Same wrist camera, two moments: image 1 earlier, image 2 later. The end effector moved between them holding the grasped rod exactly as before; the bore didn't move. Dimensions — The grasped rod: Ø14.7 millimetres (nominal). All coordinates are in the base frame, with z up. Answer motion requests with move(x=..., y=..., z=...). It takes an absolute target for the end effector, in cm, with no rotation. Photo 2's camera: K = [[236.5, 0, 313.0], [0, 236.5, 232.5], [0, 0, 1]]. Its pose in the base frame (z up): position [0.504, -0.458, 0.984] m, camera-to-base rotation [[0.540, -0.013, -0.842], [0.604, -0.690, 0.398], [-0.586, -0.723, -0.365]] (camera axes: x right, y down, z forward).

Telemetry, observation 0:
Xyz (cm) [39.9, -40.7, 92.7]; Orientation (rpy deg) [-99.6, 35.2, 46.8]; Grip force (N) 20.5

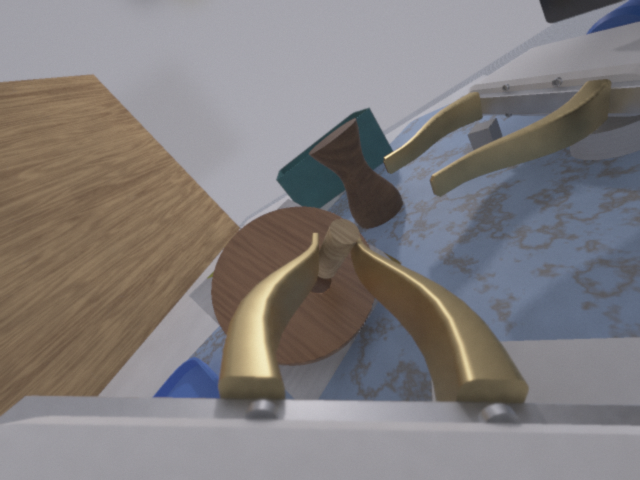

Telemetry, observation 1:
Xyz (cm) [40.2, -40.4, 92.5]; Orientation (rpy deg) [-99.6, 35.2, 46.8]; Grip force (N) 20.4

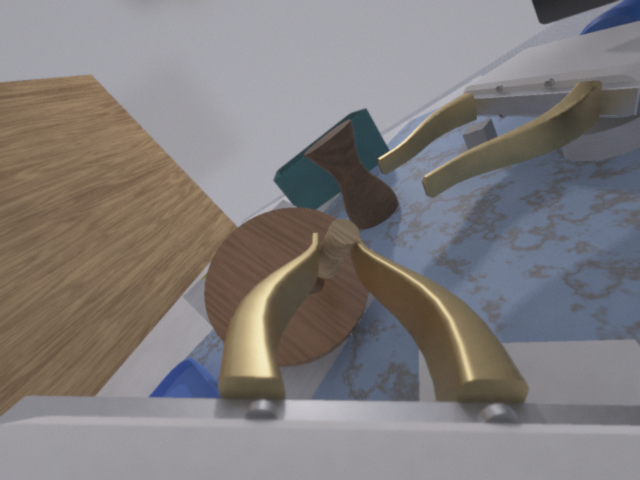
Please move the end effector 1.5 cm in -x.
move(x=38.7, y=-40.4, z=92.5)

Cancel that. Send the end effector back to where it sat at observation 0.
move(x=39.9, y=-40.7, z=92.7)
